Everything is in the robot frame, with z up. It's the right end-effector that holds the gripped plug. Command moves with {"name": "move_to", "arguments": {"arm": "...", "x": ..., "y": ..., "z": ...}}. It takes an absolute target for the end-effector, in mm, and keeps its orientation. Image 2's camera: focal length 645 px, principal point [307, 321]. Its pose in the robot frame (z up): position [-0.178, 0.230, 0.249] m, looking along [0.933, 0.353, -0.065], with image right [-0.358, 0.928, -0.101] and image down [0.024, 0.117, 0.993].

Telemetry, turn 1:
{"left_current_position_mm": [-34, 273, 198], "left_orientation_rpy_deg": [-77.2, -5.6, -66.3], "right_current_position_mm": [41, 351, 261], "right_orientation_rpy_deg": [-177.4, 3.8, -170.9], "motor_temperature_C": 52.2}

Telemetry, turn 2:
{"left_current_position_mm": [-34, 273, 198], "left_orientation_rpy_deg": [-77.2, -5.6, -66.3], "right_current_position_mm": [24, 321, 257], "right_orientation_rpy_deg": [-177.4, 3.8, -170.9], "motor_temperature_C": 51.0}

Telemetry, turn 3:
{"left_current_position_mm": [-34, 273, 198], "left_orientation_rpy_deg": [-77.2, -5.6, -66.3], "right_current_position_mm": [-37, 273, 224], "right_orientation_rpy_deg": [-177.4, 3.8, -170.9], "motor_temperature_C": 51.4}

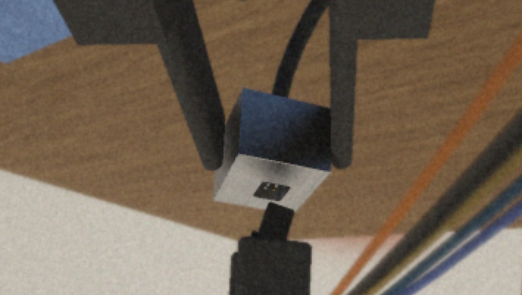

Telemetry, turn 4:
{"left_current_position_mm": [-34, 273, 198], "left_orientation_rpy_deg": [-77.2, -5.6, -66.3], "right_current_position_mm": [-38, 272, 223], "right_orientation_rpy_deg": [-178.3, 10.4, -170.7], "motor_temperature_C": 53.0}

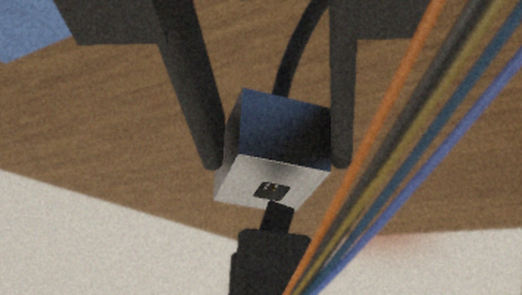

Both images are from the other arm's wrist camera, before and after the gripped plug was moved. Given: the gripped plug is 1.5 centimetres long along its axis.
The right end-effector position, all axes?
[-38, 272, 223]
